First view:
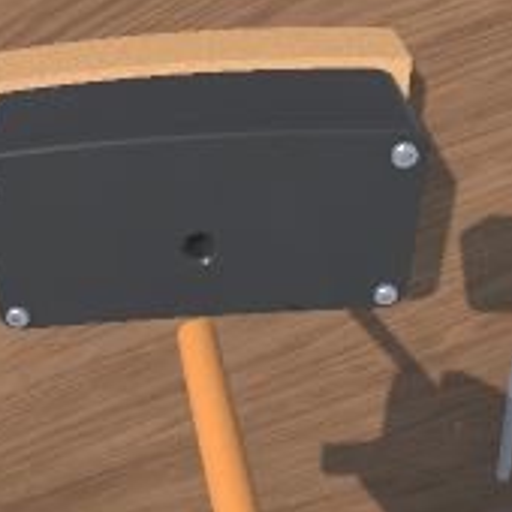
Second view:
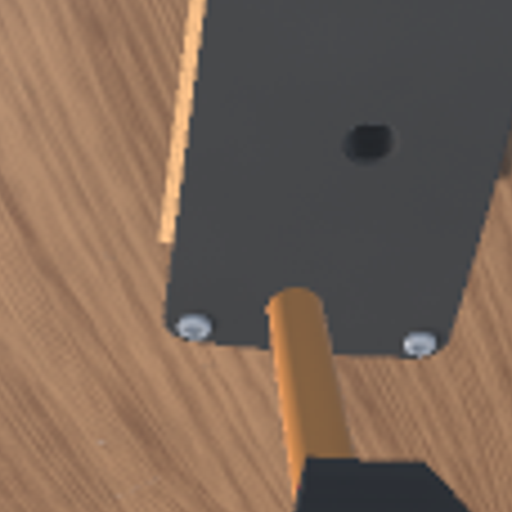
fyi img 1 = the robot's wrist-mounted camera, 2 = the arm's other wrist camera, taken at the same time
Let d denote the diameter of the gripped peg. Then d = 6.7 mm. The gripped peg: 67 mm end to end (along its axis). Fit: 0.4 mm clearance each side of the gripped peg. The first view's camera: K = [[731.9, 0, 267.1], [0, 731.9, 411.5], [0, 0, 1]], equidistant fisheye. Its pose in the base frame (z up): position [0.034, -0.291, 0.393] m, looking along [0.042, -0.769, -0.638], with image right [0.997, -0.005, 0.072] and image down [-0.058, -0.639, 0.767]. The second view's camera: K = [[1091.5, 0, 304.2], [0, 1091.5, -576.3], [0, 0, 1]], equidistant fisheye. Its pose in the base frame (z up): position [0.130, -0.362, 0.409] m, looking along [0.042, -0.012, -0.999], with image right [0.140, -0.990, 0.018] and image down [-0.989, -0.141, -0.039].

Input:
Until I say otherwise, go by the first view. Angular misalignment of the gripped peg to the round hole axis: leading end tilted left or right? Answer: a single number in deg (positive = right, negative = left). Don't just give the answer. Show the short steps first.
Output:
Leading end at x=196, y=331
30 mm back along its center line: x=230, y=479
If it were straight, that would be at x=198, y=476
The difference has a component of 31.9 px right
At about 6.89 px/mm, that's 31.9 / 6.89 = 4.6 mm
Its rear end leans asin(4.6 / 30) = 9° that way, so its leading end points left
So: -9

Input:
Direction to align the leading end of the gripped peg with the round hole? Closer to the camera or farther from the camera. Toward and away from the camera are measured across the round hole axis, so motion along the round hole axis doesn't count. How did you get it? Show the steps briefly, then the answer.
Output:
The first view: leading end at x=196, y=331, round hole at x=200, y=247
The second view: leading end at x=295, y=306, round hole at x=371, y=144
Let g be the gap along the axis, d the offset away from the first view's camera, and s the offset to the right in the first view
s ≈ -0.8 mm
In the first view it looks 14.2 mm out along the axis: 0.61 g + 0.8 d = 14.2
In the second view it looks -11.9 mm across the axis (right is positive): 0.95 d + 0.32 s = -11.9
Solving: g = 39.4 mm, d = -12.3 mm
So: farther

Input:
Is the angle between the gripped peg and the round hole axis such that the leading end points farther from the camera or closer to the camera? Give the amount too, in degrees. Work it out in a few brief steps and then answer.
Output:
If it were straight, the gripped peg would be seen about 44° from end-on
It's seen about 47° from end-on
Its rear end leans 47 - 44 = 3° farther from the camera, so its leading end points closer to the camera
So: closer, 3°
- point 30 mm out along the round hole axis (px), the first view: x=201, y=342
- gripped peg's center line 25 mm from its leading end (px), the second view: x=316, y=429
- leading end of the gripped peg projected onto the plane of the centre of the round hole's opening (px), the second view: x=292, y=137
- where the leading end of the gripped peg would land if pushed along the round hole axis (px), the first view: x=196, y=202

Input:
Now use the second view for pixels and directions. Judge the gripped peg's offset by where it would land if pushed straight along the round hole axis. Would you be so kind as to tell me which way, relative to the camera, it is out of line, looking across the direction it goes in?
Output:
Toward the camera

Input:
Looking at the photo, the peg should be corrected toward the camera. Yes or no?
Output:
No
